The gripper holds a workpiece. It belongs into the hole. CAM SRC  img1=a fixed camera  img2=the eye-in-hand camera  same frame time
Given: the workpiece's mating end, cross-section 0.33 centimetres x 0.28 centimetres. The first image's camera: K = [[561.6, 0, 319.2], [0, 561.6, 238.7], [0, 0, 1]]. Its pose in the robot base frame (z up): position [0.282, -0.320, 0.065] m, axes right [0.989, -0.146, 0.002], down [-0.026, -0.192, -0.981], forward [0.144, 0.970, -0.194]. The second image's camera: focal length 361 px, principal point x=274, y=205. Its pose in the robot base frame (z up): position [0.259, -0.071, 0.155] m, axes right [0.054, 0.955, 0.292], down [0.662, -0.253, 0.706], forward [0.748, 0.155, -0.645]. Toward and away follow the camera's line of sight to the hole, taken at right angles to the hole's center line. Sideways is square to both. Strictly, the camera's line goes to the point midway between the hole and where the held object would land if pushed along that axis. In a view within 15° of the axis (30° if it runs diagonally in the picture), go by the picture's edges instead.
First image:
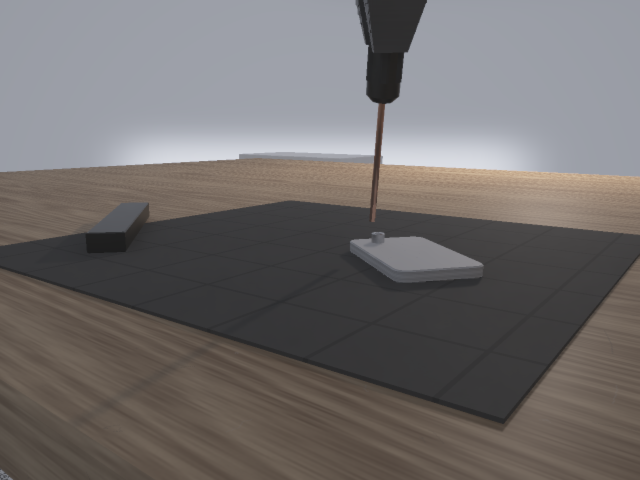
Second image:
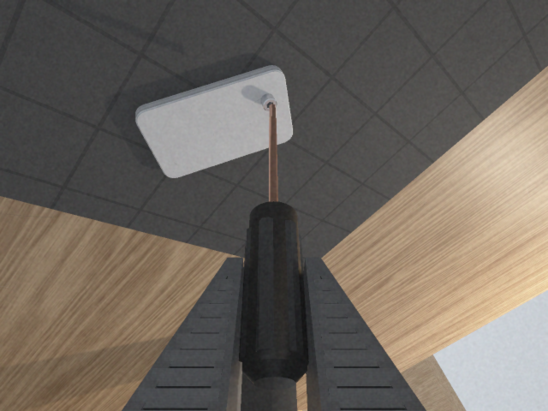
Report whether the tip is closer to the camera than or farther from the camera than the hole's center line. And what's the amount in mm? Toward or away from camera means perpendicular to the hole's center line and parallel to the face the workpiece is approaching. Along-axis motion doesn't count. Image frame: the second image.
Closer, 3.6 mm
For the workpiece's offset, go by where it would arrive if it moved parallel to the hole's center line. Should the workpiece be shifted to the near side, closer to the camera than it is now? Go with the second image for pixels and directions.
No
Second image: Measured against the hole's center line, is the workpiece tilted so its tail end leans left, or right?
Left
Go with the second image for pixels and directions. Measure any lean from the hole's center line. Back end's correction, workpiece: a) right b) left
a
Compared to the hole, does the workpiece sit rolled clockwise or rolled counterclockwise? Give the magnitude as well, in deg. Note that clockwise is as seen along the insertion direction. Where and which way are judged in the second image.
Can't tell exactly from this view: probably between 6° clockwise and 35° counterclockwise. A closer look or another angle would help.
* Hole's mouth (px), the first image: x=378, y=233
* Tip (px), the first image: x=372, y=221
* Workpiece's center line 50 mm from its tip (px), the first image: x=379, y=128
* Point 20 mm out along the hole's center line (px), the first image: x=379, y=195
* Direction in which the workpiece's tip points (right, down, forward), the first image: [-0.03, 0.88, 0.46]
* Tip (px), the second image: x=272, y=106
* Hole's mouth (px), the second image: x=270, y=105
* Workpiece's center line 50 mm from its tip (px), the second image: x=273, y=183
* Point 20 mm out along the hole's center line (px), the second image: x=283, y=129
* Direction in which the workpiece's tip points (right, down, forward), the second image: [-0.01, -0.74, 0.67]
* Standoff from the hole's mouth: 6.6 mm
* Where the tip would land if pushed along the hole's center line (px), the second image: x=268, y=98
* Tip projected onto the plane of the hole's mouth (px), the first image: x=371, y=233
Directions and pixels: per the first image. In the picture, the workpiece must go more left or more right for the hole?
More right
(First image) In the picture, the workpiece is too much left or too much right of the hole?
Too much left
